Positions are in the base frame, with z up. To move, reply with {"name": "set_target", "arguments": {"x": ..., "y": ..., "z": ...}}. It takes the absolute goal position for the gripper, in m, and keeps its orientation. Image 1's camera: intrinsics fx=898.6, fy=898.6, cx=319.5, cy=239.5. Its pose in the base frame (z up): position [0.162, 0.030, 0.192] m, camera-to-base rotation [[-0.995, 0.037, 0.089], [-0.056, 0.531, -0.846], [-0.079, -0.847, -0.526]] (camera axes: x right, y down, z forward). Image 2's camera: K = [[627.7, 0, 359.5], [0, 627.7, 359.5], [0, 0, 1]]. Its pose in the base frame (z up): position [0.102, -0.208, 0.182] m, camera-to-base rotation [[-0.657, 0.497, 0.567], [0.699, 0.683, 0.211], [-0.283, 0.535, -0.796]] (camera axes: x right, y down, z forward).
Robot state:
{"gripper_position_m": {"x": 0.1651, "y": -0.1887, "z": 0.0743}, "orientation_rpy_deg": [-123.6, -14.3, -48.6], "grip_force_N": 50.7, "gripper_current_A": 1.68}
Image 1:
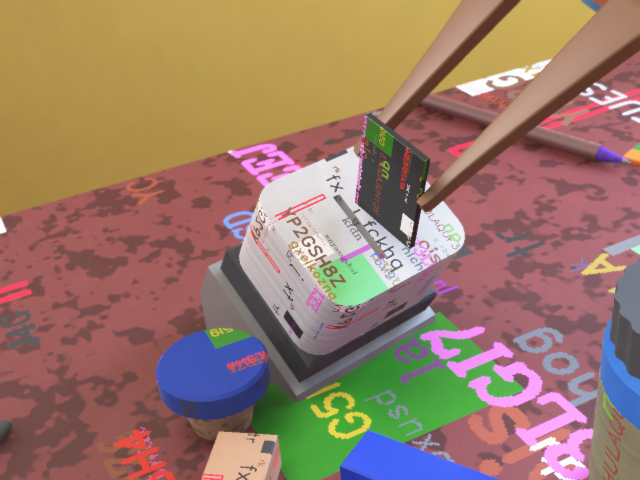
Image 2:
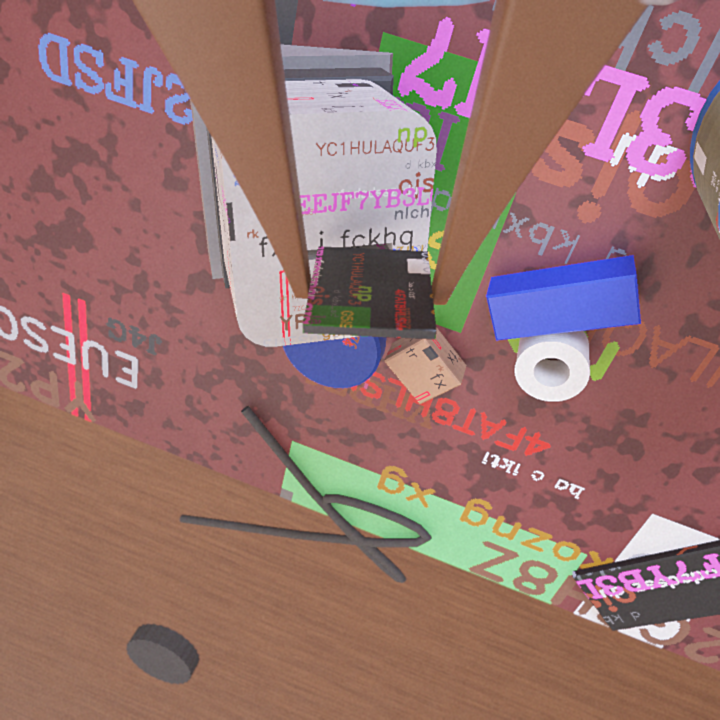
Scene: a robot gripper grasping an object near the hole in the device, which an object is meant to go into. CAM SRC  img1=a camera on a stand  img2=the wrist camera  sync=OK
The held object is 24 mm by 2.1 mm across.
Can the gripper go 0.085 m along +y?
{"name": "set_target", "arguments": {"x": 0.1651, "y": -0.1037, "z": 0.0743}}
